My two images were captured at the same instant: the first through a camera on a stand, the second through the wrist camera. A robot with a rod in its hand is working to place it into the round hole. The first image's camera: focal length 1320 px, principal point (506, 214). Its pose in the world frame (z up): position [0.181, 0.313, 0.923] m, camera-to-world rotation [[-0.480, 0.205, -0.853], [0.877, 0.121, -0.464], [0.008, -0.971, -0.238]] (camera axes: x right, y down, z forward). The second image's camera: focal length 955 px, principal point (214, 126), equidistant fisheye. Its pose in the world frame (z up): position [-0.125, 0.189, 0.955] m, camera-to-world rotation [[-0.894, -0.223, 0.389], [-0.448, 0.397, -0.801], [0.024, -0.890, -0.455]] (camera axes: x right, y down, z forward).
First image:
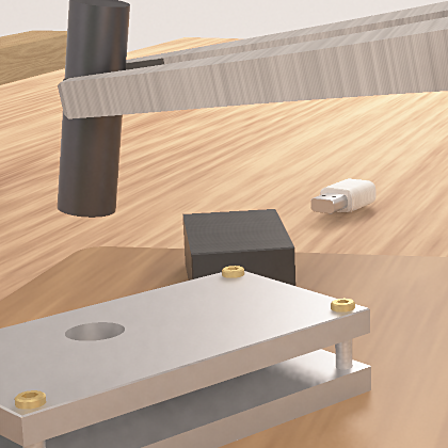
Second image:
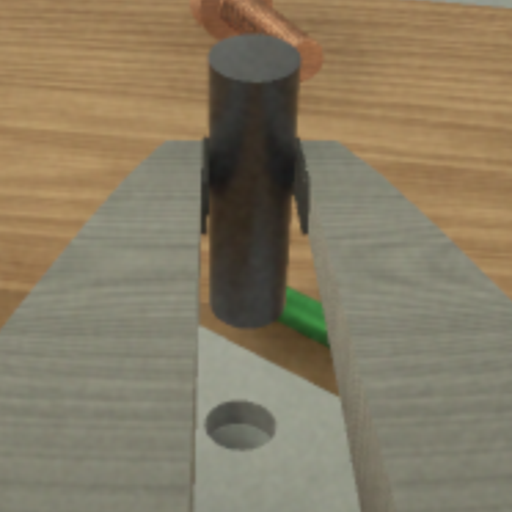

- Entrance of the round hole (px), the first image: (95, 331)
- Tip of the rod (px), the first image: (86, 208)
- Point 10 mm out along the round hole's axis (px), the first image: (92, 296)
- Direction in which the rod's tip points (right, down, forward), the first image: [-0.15, 0.95, 0.26]
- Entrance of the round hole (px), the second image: (240, 424)
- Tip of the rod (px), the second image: (247, 301)
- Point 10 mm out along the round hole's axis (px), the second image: (242, 391)
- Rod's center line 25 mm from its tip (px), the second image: (250, 203)
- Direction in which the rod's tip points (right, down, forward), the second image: [0.00, 0.82, 0.57]
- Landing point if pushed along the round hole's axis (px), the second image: (240, 424)
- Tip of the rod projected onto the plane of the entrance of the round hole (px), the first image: (95, 331)
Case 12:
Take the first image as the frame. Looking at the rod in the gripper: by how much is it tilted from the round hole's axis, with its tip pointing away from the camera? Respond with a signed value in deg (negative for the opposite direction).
4
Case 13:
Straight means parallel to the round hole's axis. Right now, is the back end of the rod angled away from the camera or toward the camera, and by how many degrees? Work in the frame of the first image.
Toward the camera, 4 degrees
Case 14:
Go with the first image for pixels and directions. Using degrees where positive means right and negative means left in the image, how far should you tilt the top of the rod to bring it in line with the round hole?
-7°
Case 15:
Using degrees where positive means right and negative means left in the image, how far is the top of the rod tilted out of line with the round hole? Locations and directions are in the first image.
7°
